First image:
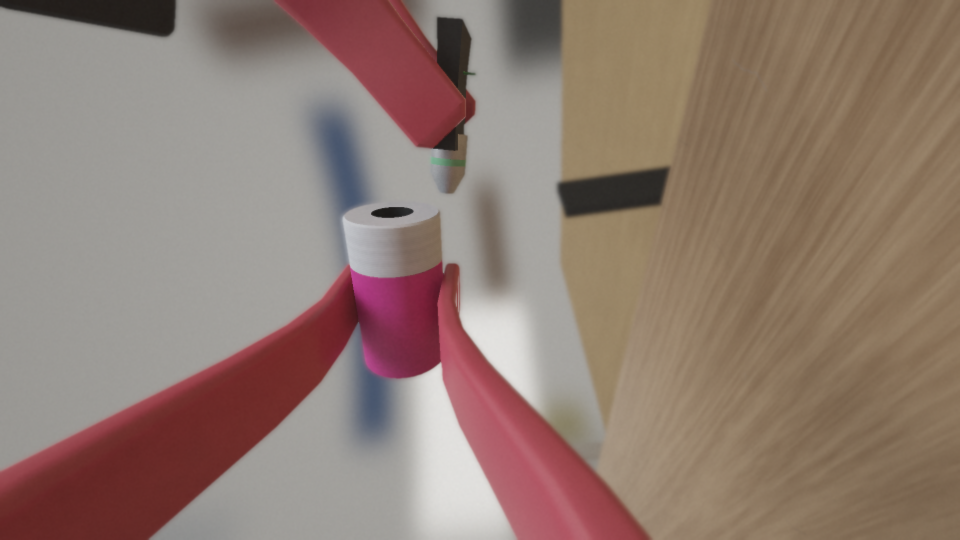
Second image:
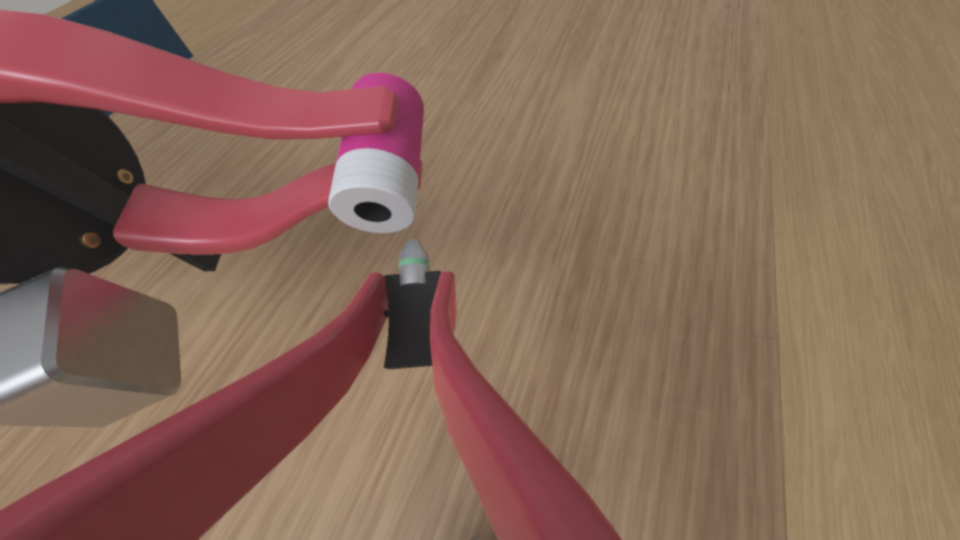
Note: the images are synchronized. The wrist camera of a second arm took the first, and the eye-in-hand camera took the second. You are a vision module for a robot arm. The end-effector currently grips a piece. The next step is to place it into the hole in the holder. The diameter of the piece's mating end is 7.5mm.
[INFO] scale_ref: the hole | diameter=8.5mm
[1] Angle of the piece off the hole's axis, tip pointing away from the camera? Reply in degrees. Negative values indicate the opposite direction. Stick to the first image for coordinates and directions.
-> -3.0

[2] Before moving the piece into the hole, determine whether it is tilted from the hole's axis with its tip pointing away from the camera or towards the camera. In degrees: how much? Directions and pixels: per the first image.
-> 3.0° towards

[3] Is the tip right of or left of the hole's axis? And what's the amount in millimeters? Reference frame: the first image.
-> 11 mm right

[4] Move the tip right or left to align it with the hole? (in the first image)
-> Left

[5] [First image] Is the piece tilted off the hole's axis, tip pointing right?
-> No

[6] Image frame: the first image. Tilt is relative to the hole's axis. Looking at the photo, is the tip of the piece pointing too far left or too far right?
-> It's pointing too far left.

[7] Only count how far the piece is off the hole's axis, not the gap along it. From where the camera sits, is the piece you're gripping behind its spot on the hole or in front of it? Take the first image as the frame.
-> Behind

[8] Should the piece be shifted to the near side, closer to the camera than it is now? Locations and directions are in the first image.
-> Yes
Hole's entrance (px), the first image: (392, 212)
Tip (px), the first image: (446, 192)
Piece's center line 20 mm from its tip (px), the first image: (452, 90)
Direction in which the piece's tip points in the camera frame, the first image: [-0.09, 0.93, 0.35]
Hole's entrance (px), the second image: (372, 212)
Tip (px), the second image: (413, 241)
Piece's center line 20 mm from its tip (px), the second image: (415, 320)
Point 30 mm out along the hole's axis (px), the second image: (354, 341)
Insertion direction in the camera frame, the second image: [0.00, -0.91, 0.42]
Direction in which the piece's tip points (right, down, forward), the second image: [-0.08, -0.94, 0.34]
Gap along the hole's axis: 2 mm
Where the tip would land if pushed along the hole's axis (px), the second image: (414, 233)
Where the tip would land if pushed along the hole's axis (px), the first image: (447, 203)
